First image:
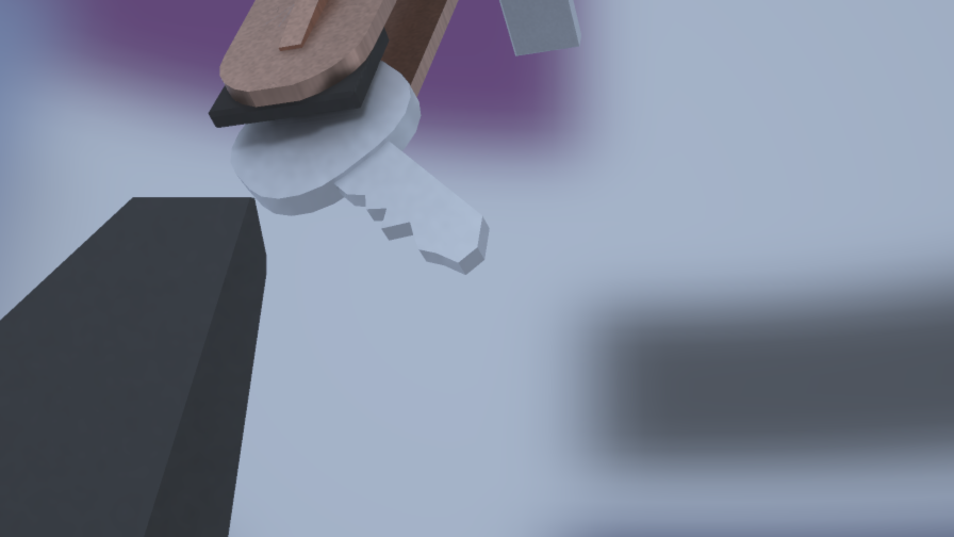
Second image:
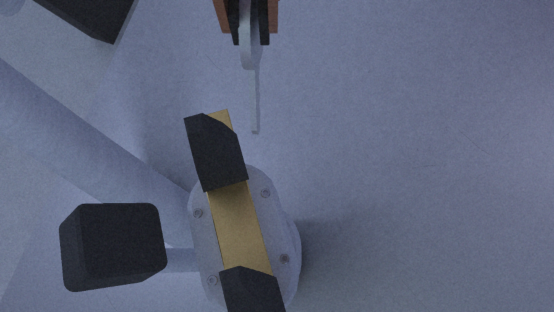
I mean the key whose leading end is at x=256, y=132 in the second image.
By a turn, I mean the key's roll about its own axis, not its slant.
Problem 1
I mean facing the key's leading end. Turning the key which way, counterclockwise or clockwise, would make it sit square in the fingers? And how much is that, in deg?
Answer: 7 degrees clockwise
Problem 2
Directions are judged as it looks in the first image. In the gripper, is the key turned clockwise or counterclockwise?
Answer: counterclockwise
